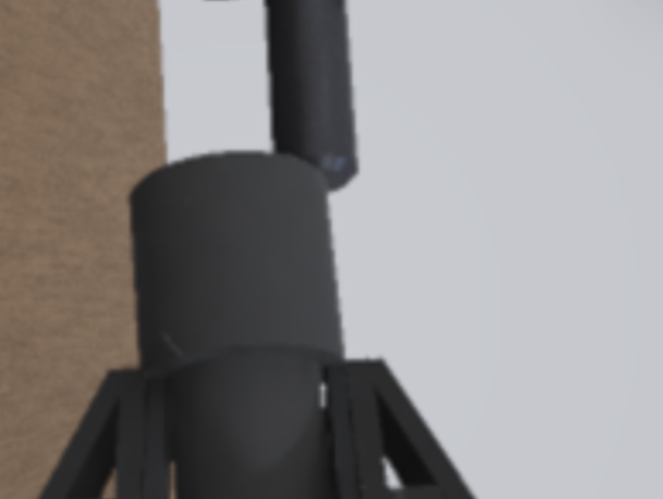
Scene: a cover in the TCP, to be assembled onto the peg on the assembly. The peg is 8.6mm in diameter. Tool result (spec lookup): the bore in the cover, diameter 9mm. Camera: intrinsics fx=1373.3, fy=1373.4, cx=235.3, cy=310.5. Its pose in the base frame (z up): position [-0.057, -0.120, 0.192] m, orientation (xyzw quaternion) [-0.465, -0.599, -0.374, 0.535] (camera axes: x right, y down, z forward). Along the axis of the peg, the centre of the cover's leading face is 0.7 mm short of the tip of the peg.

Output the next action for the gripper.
Swing the cover's rear end 2 degrees left, pivoting on its leading end. Move the cover 0.88 cm right and 0.06 cm away from the camera. Then slide it straight on.

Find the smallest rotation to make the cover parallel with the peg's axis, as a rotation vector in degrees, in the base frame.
[0, 2, 1]

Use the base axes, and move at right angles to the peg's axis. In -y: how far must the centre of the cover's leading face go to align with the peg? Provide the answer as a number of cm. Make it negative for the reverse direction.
-0.15

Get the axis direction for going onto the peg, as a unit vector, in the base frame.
[-1.00, 0.00, -0.04]

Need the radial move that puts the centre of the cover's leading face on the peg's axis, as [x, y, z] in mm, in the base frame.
[-0.3, 1.5, 8.7]
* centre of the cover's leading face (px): (227, 192)
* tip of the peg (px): (316, 182)
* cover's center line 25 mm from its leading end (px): (248, 437)
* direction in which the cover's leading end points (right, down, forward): [-0.08, -0.95, 0.32]
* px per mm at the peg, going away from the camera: 3.9
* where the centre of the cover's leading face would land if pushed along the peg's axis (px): (227, 185)
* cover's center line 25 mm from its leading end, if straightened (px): (237, 439)
